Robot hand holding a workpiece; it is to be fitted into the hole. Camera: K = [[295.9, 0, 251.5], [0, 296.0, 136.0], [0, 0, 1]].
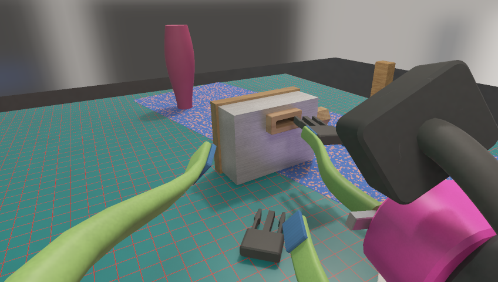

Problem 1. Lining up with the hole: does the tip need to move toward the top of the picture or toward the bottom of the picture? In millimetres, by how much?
9.6 mm down
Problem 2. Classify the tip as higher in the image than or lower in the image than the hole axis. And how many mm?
9.6 mm higher
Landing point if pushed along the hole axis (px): [297, 116]
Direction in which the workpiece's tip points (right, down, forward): [-0.36, -0.42, 0.83]
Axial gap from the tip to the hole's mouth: 9.4 mm
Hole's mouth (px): [287, 122]
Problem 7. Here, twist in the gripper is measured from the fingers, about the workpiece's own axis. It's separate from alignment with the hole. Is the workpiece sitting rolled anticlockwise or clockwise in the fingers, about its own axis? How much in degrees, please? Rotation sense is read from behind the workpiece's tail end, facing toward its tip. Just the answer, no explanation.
3° anticlockwise
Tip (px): [303, 119]
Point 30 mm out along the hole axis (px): [307, 132]
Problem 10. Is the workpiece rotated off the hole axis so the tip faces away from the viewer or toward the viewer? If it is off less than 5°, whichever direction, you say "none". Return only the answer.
Away
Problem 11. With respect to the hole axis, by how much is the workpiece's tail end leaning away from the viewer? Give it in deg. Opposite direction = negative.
-8
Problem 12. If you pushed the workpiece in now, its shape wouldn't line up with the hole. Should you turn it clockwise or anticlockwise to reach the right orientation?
Turn it anticlockwise.
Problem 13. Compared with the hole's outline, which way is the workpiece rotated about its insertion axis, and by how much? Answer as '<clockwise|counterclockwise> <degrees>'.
clockwise 8
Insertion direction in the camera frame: [-0.53, -0.33, 0.78]
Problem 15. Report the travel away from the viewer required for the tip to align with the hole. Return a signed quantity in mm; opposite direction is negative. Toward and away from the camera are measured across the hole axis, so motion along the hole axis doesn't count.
-9.9
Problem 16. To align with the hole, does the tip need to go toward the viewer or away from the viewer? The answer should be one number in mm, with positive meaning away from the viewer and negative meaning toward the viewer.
-9.9
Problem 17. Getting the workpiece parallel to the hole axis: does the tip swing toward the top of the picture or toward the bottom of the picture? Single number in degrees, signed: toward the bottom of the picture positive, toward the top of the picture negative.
8
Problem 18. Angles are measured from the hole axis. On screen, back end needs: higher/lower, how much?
Higher, 8°
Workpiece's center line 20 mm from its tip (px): [314, 127]
